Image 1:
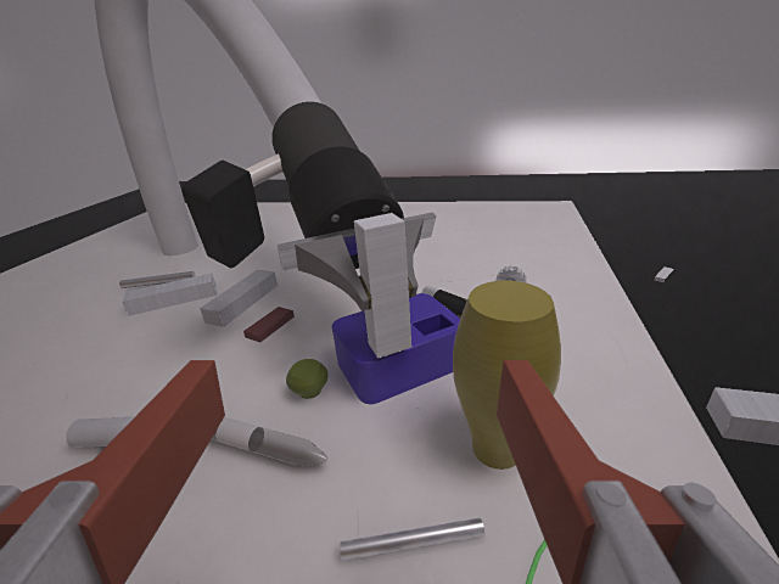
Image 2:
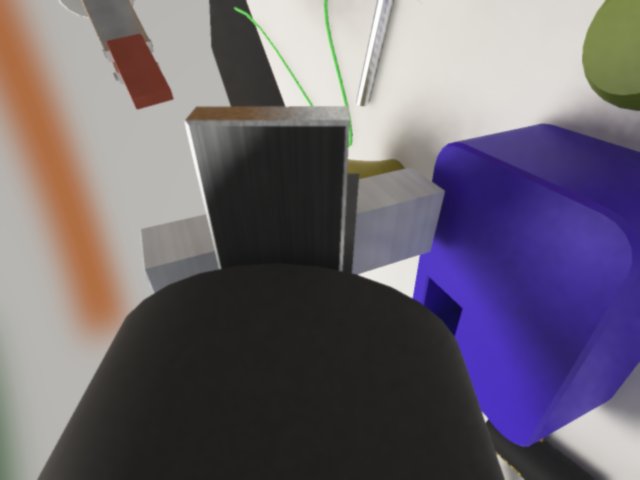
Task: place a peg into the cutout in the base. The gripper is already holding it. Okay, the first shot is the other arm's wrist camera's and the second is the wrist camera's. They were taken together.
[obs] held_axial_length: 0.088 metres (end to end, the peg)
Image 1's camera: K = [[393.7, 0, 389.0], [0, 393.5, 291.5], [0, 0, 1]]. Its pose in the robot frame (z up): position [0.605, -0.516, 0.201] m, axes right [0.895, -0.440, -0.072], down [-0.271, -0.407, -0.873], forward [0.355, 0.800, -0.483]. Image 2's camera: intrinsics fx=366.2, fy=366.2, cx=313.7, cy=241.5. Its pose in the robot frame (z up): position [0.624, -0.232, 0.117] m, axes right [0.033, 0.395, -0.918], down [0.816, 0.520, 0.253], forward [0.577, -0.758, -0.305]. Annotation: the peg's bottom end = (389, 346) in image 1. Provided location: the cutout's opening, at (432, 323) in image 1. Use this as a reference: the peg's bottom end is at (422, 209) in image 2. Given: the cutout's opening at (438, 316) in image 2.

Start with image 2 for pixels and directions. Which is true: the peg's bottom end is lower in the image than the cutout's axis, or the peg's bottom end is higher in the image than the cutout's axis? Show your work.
Tip at (422, 209), cutout at (438, 316)
Gap along the axis ≈ 4.4 mm
Pushed straight in, it lands at (432, 206)
Its miss has a component of 105.4 px toward the top of the picture
Scale that way ≈ 2.75 px/mm
Offset = 105.4 / 2.75 = 38.3 mm
Answer: higher
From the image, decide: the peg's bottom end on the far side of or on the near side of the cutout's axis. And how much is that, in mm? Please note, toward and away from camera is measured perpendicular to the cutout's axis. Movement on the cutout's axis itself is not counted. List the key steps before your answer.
Image 2: tip at (422, 209), cutout at (438, 316)
Image 1: tip at (389, 346), cutout at (432, 323)
Let g be the gap along the axis, d the offset away from image 2's camera, and s the offset downward in image 2
s ≈ -38.3 mm
In image 2 it looks -10.4 mm out along the axis: 0.85 g + 0.52 d + 0.08 s = -10.4
In image 1 it looks -29.0 mm across the axis (right is positive): 0.98 d + 0.21 s = -29.0
Solving: g = 4.5 mm, d = -21.4 mm
Answer: 21.4 mm to the near side
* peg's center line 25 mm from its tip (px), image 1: (387, 314)
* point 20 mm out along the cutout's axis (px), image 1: (432, 300)
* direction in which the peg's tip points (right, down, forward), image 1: [0.07, 0.87, 0.48]
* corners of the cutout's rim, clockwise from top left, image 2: (427, 277), (461, 308), (448, 354), (419, 322)
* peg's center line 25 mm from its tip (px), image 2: (358, 226)
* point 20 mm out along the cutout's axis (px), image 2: (394, 333)
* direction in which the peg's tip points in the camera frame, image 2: [0.92, -0.25, 0.30]
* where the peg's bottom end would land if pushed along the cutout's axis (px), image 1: (390, 351)
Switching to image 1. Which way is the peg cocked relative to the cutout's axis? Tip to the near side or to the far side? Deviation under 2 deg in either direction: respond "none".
none
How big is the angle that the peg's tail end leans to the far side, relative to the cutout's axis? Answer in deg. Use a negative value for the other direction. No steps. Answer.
0
